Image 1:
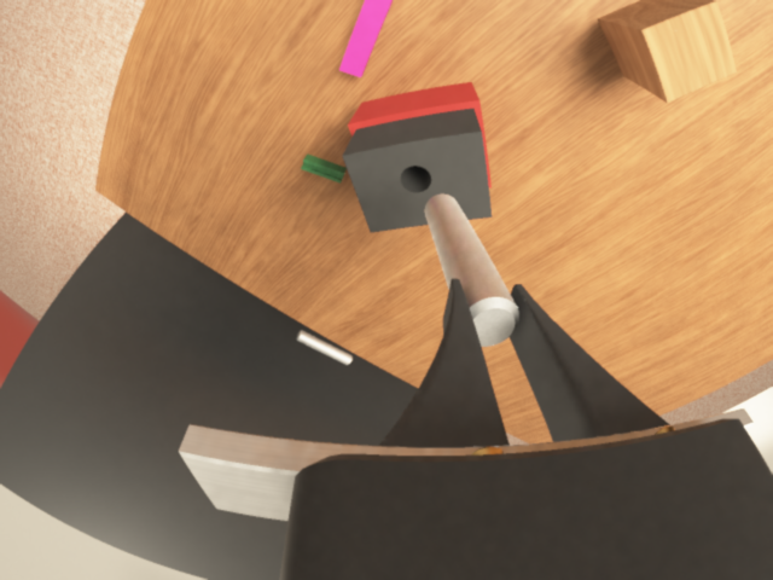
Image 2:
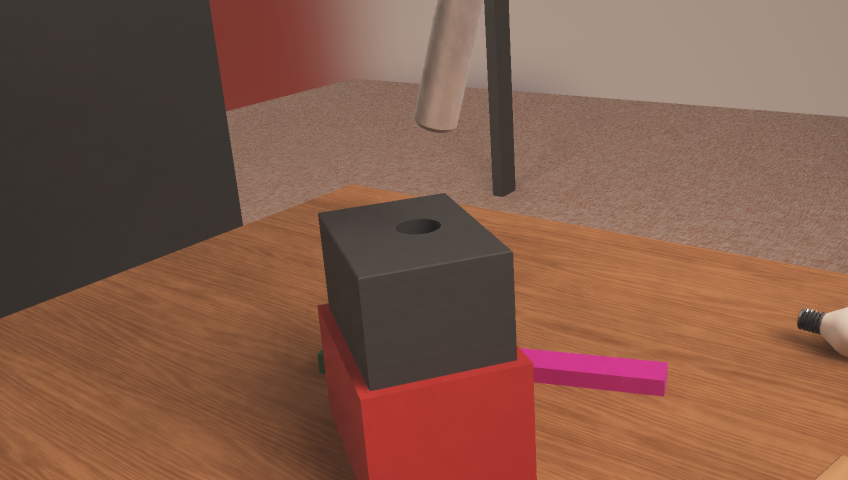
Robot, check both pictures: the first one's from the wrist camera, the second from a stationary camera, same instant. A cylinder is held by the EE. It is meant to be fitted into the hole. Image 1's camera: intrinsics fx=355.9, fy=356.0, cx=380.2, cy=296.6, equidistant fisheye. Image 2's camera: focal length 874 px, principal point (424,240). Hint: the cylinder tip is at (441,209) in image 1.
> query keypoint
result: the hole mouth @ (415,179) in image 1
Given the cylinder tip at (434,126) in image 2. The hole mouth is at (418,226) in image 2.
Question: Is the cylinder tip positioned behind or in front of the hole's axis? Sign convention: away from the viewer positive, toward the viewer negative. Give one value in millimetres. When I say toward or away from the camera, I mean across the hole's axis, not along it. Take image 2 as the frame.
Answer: -14

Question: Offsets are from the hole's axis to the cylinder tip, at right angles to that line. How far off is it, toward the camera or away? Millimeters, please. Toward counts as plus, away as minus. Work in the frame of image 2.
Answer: +14 mm
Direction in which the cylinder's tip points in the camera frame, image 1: [0.00, -0.55, 0.83]
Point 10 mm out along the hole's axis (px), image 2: (416,203)
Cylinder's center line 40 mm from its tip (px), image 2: (455,23)
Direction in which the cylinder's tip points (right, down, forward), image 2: [-0.18, 0.87, 0.45]
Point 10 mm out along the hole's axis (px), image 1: (415,187)
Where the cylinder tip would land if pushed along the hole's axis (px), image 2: (441,236)

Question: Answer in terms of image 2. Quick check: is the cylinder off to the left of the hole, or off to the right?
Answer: It's off to the right.
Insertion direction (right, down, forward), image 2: [0.07, 0.94, 0.35]
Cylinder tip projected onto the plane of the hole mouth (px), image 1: (440,168)
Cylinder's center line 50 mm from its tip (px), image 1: (461,254)

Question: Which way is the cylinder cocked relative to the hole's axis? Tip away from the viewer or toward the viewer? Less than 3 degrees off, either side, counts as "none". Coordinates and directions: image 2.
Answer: Away

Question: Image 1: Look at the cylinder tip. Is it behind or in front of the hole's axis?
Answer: In front

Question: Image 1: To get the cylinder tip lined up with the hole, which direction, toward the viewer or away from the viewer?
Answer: Away
